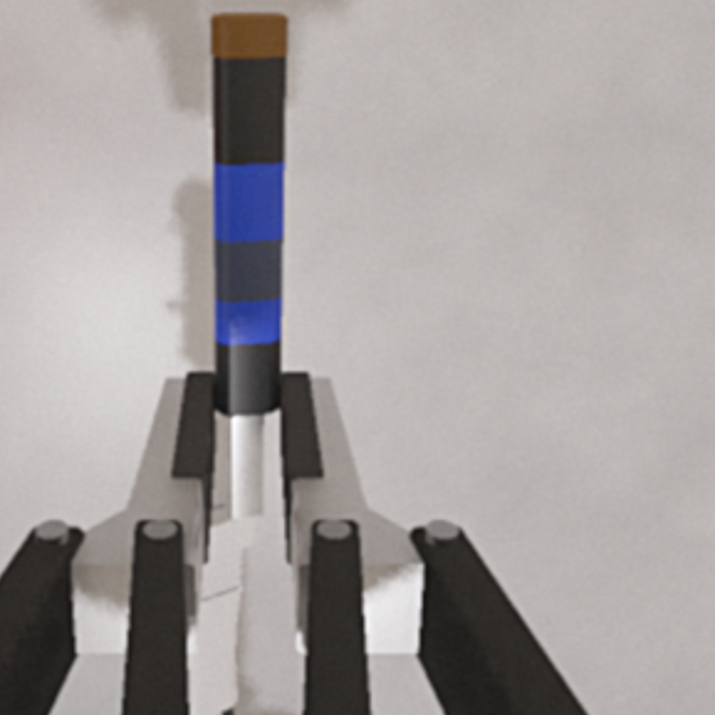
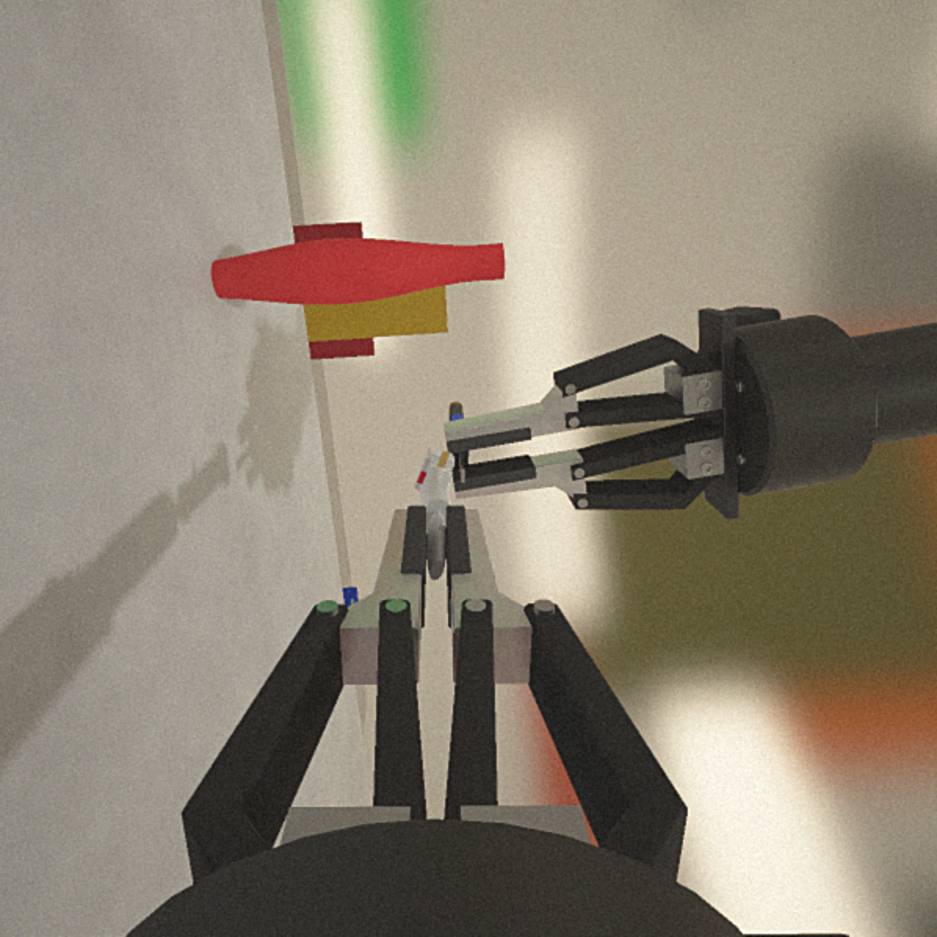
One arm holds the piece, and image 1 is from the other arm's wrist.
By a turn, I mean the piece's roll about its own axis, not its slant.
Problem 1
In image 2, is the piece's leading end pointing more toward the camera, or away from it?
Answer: Away

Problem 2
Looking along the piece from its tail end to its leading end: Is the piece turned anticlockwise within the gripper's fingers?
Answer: No
